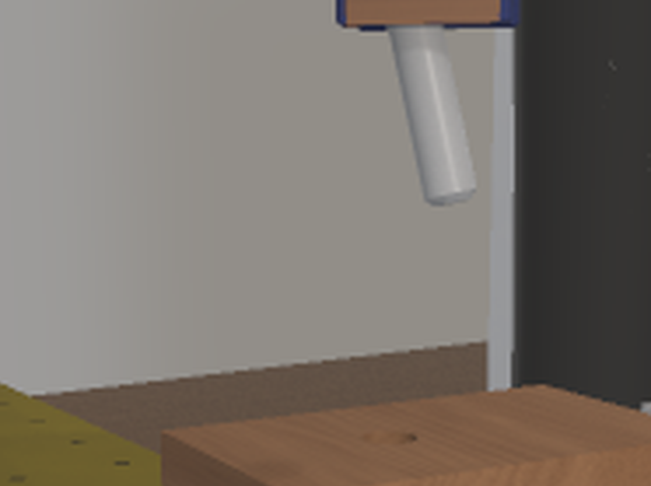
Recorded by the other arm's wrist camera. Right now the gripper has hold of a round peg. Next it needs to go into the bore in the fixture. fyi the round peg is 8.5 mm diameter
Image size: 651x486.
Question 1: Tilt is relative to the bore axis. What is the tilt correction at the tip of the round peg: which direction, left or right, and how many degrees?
Left, 12°

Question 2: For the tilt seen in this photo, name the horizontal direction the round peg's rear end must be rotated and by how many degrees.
Right, 12°

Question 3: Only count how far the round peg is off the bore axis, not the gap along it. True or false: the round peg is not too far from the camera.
False

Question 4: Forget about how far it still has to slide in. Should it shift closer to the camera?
Yes

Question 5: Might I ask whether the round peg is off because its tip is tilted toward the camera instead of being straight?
Yes

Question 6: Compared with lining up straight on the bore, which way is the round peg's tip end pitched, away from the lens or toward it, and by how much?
Toward the lens, 7°

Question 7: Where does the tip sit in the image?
(452, 202)

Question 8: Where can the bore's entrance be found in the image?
(388, 437)

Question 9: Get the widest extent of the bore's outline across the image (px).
57 px

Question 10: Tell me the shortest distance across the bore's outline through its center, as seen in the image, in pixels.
13 px

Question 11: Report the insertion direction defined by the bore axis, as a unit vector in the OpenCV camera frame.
[0.02, 0.98, 0.21]

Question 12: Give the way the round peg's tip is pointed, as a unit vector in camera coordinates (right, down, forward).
[0.21, 0.98, 0.05]

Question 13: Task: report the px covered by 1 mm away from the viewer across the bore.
1.5

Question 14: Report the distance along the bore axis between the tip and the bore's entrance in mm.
36 mm

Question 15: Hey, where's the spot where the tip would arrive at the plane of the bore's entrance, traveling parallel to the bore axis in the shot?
(448, 423)
